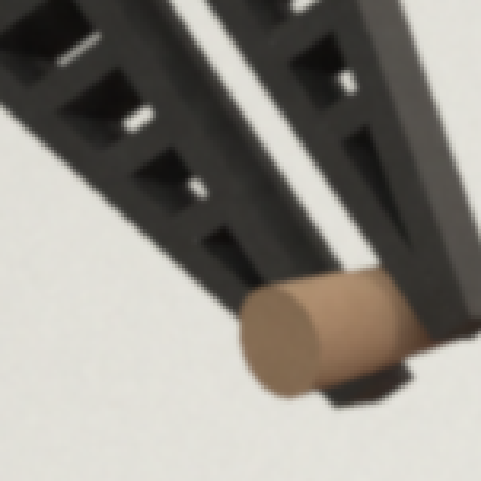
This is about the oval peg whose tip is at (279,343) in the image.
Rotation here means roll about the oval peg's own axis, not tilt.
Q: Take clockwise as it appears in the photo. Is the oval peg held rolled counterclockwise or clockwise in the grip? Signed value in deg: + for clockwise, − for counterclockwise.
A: 18
